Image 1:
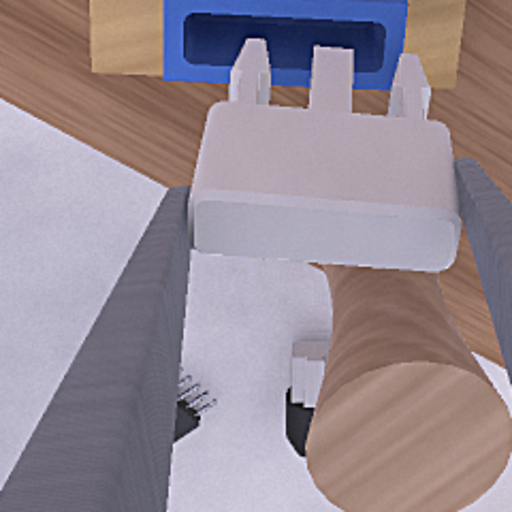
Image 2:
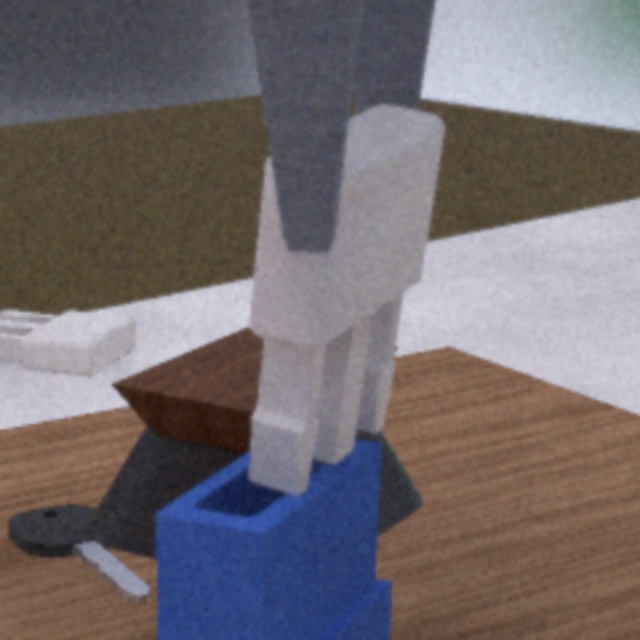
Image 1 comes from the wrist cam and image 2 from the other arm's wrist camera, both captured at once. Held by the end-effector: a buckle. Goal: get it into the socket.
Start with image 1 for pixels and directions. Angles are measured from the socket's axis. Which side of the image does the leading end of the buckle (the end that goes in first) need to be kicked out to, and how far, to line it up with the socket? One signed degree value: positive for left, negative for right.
4°
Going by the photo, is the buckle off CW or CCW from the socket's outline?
It's off 2° CW.
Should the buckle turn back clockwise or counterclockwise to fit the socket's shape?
counterclockwise
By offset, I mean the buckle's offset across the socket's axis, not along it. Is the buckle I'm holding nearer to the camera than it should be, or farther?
It's farther than it should be.
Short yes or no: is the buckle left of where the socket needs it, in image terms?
No
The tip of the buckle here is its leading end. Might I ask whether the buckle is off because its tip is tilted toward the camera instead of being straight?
Yes
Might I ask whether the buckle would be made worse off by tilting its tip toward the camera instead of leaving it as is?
Yes
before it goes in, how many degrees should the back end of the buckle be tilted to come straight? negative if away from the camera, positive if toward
+7°
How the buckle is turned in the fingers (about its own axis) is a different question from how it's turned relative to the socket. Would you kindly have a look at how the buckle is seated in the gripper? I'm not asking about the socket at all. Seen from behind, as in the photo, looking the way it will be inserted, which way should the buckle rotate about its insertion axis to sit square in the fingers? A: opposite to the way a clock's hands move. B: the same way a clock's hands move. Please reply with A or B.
A
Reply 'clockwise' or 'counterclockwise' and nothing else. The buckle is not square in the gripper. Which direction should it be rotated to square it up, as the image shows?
counterclockwise
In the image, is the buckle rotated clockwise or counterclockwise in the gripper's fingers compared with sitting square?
clockwise
